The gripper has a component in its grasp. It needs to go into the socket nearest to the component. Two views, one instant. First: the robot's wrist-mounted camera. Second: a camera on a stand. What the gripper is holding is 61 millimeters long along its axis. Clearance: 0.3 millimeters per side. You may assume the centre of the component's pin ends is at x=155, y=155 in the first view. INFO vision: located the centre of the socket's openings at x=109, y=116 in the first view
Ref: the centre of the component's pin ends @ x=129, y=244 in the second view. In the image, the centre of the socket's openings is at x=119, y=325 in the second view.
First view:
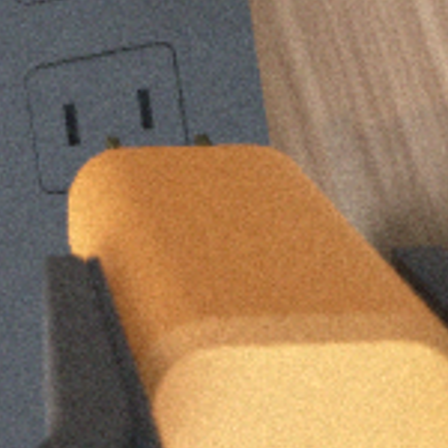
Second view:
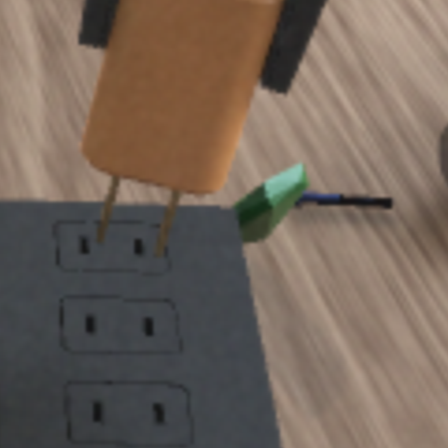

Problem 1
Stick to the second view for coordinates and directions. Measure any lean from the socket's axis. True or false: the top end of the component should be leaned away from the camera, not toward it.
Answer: False
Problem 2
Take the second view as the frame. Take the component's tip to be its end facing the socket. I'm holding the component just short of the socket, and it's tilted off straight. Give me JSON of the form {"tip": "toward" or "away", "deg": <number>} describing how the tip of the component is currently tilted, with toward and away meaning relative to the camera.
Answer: {"tip": "toward", "deg": 4.5}
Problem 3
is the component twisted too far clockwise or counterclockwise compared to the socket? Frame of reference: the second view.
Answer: clockwise
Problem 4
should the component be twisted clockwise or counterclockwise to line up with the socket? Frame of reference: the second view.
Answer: counterclockwise
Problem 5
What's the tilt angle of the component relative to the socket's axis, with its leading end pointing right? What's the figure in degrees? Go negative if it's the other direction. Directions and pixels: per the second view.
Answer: -8.5
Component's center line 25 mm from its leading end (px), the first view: x=201, y=234
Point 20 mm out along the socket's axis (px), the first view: x=153, y=152
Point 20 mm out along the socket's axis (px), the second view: x=128, y=247
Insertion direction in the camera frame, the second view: [-0.04, 0.71, 0.70]
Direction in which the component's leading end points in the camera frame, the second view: [-0.19, 0.74, 0.65]
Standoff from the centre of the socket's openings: 20.7 mm
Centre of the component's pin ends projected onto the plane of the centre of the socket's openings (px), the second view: x=119, y=324
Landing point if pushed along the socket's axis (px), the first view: x=109, y=118
